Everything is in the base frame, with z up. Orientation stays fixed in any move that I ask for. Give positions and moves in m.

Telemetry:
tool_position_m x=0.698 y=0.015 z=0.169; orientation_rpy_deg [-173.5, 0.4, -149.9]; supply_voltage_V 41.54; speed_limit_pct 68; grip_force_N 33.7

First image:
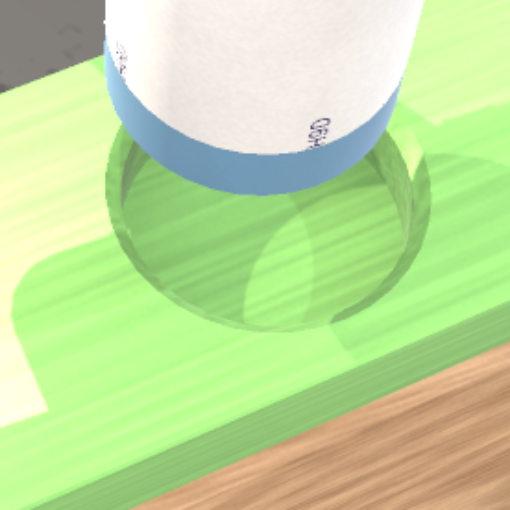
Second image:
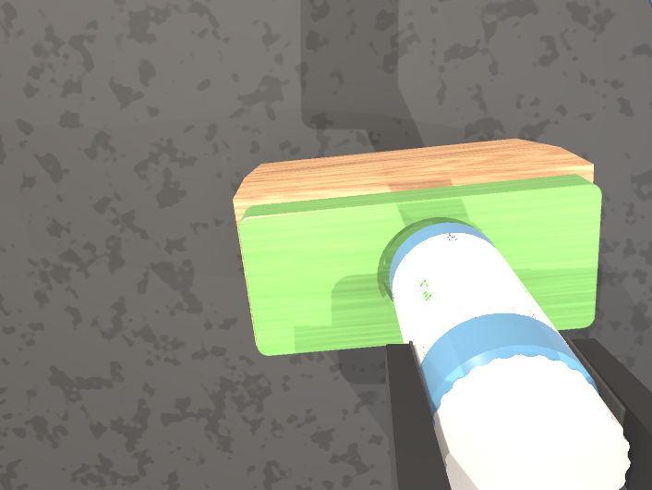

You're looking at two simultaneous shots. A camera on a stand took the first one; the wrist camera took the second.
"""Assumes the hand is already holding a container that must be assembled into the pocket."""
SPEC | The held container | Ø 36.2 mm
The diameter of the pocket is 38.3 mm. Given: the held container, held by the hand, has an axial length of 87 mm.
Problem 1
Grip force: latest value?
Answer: 33.7 N

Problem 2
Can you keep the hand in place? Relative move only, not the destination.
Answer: x=0.000 y=0.000 z=0.000
